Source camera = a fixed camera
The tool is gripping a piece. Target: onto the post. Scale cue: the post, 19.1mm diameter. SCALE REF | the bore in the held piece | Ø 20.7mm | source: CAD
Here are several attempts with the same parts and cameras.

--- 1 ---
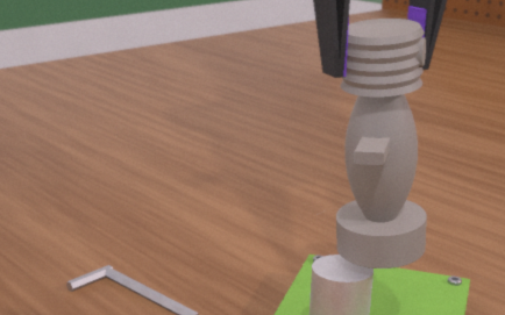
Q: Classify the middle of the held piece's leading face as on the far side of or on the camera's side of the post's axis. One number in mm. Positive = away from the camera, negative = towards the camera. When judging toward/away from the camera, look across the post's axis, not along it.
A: 6.8

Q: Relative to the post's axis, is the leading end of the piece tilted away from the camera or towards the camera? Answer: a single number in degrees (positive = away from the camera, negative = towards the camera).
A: 4

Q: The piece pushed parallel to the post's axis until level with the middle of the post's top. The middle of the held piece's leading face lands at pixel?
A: (379, 261)

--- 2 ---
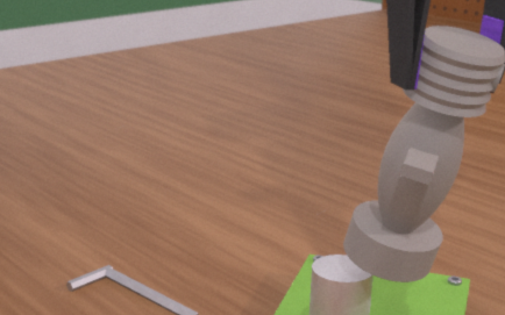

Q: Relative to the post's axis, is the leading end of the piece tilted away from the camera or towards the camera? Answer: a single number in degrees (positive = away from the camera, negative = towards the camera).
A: 7

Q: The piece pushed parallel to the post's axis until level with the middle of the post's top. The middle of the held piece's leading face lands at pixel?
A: (385, 272)
